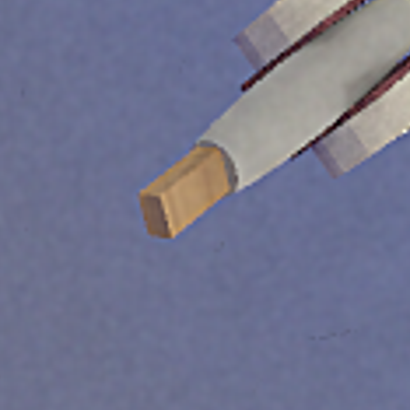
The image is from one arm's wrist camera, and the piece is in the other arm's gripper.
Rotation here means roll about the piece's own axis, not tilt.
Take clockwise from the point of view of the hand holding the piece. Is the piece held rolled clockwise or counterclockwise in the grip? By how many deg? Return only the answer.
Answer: 31 degrees counterclockwise
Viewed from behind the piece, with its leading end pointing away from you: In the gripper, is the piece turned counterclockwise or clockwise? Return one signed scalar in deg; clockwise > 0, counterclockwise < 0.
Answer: -31
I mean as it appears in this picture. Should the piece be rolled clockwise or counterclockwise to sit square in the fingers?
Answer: counterclockwise
